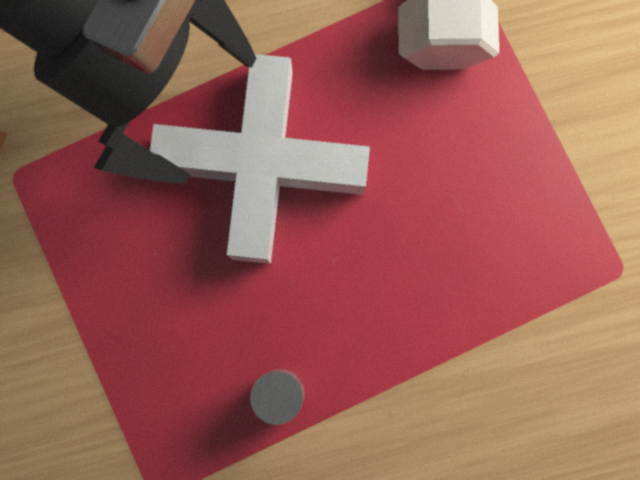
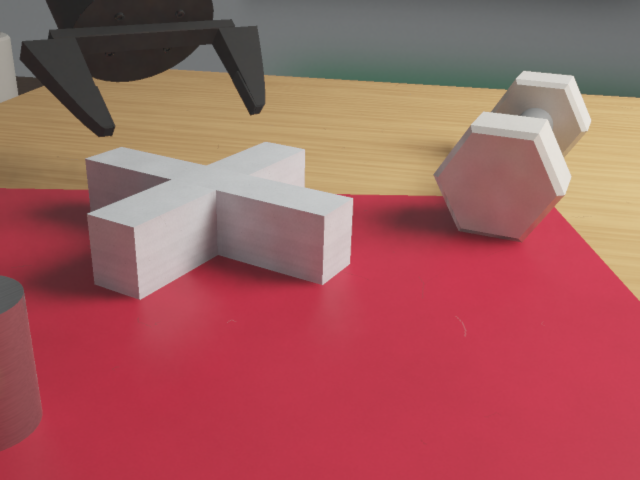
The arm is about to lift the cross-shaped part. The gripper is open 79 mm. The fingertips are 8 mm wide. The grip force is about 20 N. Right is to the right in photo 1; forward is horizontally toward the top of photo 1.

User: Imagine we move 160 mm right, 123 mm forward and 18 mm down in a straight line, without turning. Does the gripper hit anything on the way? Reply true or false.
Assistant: true
